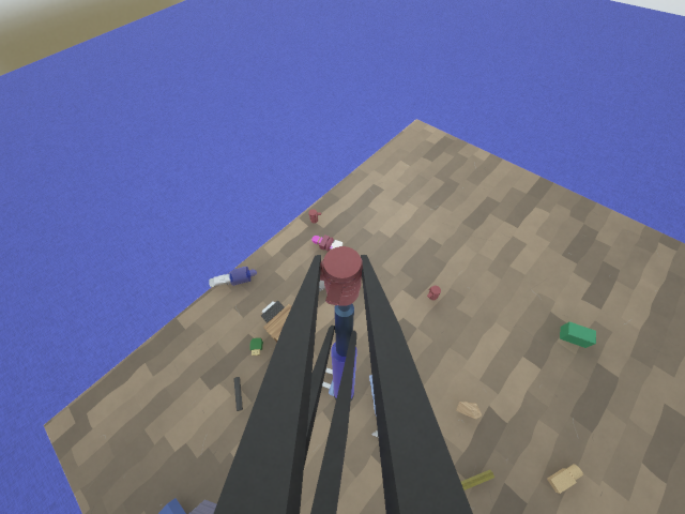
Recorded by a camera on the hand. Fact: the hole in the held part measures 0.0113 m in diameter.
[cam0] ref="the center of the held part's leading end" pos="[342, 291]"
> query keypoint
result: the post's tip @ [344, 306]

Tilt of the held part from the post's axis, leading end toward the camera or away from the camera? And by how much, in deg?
Away, 9°
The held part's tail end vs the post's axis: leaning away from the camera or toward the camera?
Toward
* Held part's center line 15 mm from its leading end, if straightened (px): [342, 272]
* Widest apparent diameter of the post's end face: 13 px
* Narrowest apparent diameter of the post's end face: 11 px
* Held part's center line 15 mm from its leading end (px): [342, 276]
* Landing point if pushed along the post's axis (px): [342, 299]
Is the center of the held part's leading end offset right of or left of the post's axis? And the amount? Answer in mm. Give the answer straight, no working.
Left, 1 mm
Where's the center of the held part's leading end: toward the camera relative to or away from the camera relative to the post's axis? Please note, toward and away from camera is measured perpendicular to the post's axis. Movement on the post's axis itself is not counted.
Away
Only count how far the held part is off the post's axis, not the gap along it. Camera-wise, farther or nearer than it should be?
Farther
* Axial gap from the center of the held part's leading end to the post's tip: 8 mm
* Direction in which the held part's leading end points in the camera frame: [0.01, 0.55, 0.83]
